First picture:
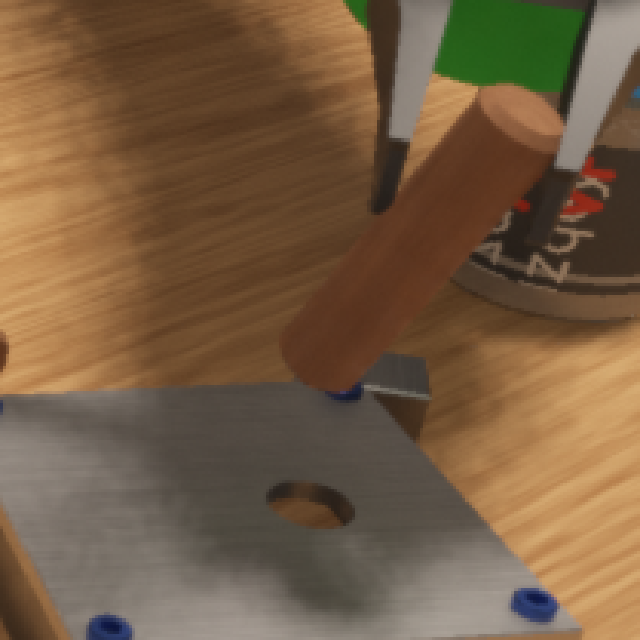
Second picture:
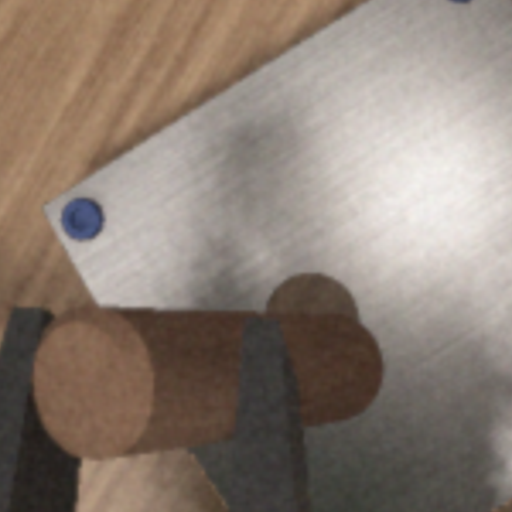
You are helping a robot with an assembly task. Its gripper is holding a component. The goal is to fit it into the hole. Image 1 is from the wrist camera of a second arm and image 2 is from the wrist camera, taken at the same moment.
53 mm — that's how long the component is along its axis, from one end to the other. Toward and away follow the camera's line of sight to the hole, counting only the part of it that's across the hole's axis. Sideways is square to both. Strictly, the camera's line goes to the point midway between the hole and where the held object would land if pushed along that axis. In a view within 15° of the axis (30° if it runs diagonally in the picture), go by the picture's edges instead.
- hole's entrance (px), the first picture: (310, 504)
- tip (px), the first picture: (311, 366)
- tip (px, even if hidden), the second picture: (338, 366)
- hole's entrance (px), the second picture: (311, 319)
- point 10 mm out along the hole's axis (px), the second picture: (304, 327)
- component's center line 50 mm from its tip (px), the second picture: (97, 382)
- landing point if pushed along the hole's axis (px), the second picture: (350, 343)
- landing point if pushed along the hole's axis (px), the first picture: (278, 485)
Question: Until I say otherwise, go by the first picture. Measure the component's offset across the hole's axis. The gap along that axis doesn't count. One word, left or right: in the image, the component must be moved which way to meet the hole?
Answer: right
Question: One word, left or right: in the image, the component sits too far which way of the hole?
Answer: left
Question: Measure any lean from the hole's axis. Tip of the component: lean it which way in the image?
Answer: Right
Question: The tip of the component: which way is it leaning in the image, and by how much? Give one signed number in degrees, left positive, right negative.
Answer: 21°
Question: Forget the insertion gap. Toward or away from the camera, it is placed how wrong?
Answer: Too far away from the camera
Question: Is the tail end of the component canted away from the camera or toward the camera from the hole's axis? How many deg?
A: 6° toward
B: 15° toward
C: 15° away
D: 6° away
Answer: A
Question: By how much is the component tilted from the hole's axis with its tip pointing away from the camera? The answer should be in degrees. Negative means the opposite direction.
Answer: +6
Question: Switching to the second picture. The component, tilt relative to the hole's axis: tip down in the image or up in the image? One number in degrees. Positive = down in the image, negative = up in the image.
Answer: +6
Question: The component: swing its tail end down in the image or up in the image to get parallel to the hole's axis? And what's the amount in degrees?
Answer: down, 6°
